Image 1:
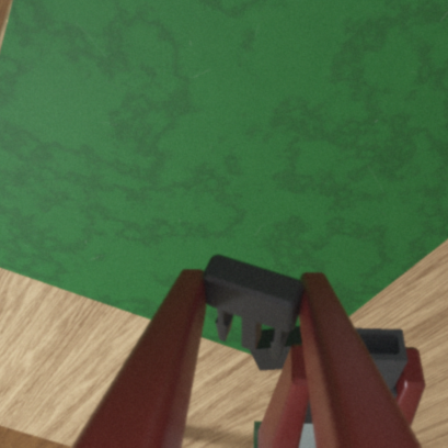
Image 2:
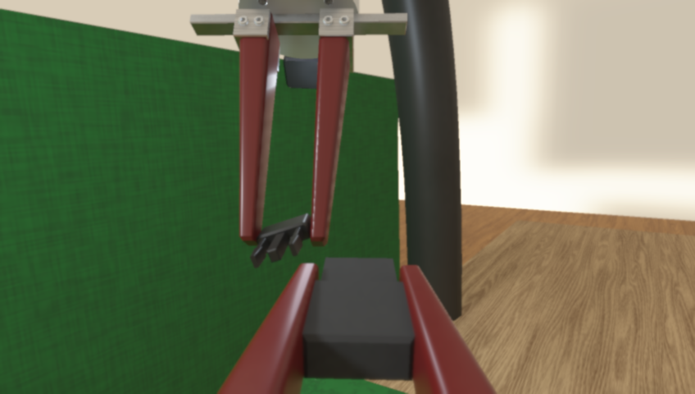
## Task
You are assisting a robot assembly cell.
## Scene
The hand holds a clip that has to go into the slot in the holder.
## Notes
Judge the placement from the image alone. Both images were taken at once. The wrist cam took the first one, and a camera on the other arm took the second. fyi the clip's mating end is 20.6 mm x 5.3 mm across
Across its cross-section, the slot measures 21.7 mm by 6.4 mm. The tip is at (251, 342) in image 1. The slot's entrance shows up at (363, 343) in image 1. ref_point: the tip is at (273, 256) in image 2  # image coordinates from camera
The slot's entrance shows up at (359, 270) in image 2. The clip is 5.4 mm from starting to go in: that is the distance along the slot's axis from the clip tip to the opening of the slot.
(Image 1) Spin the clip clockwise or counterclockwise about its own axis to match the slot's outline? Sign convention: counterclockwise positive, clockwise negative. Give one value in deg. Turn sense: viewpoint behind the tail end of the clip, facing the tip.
18.7

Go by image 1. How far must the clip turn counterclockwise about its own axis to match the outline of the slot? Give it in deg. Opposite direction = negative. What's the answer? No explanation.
18.7

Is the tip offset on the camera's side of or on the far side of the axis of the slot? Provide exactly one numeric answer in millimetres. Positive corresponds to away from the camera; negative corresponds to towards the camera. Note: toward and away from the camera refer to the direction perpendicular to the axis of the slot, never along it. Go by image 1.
-10.7

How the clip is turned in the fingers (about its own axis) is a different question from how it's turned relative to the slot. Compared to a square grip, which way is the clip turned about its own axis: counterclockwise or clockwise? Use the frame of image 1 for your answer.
Clockwise
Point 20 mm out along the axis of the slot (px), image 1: (375, 310)
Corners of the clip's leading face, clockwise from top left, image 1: (225, 324), (284, 344), (278, 360), (218, 339)
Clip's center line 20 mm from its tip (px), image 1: (252, 308)
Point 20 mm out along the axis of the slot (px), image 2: (359, 250)
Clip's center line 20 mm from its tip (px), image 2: (282, 238)
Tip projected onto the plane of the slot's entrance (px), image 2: (270, 261)
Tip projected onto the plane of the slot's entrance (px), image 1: (251, 350)
